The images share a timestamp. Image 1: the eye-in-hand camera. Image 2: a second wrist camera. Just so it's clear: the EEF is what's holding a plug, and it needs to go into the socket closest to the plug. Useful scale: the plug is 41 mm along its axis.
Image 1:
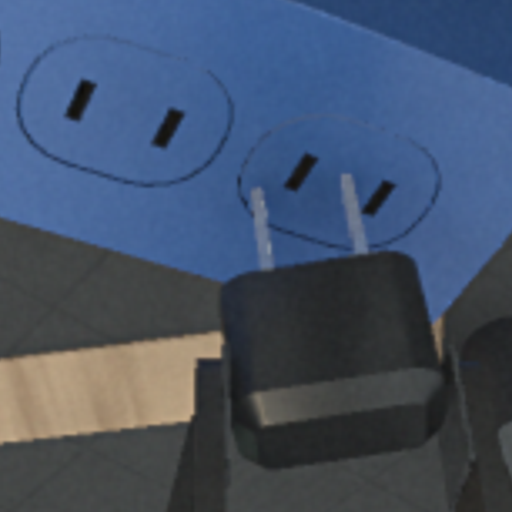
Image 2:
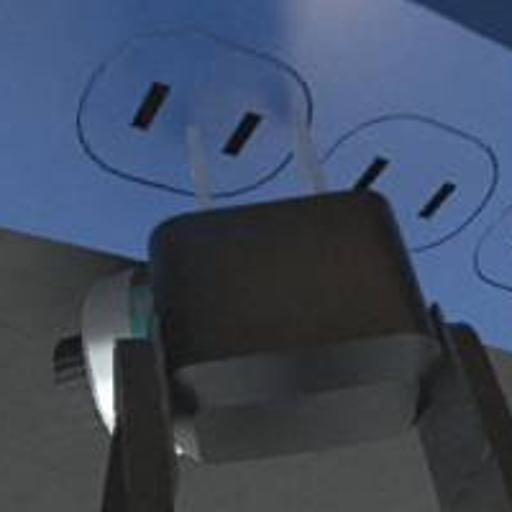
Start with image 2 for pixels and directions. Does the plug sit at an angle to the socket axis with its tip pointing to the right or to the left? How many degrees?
right, 2.4°
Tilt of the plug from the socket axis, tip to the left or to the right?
right
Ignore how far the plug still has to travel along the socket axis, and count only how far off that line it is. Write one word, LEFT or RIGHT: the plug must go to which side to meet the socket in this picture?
LEFT
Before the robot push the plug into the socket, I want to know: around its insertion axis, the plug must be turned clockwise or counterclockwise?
Clockwise
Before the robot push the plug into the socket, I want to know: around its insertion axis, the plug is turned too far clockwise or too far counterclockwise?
Too far counterclockwise
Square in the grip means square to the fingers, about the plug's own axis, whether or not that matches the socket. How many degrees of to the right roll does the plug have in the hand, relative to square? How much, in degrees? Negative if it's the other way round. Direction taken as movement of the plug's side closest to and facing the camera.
-12.1
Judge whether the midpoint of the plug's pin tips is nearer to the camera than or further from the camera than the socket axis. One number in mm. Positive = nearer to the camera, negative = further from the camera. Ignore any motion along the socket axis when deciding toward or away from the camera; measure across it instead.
-2.2
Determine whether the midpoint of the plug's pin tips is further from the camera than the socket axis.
yes
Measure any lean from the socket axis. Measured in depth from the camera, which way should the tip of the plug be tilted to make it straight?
Toward the camera
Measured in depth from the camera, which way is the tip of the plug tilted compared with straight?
Away from the camera
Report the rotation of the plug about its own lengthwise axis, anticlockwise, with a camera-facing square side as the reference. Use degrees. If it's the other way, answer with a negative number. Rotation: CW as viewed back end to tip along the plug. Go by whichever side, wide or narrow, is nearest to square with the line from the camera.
-6.1
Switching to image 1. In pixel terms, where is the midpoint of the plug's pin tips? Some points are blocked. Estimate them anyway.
(302, 195)
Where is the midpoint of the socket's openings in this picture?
(340, 185)
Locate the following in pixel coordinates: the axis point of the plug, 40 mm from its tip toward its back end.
(341, 429)
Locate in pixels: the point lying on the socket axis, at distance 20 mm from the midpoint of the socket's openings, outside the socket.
(354, 288)
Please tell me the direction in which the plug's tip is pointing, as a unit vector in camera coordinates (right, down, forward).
[-0.04, -0.75, 0.67]
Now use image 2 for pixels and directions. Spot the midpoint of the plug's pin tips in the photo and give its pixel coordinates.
(245, 136)
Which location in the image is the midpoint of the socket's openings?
(197, 120)
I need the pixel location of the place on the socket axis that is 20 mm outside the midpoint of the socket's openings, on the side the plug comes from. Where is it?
(225, 237)
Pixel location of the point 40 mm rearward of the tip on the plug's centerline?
(305, 413)
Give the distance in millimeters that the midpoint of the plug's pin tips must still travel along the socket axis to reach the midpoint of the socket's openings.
2.7 mm
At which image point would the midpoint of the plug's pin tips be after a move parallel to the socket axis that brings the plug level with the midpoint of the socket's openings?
(241, 122)
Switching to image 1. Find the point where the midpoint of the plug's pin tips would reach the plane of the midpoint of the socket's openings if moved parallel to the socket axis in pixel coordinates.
(301, 182)
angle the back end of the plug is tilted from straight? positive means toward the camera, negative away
-1.5°
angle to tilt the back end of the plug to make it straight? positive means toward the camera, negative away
+1.5°
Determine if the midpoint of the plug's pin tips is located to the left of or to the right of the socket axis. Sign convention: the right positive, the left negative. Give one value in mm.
-5.4
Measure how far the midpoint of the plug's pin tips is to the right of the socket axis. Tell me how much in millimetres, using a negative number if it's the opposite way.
-5.4
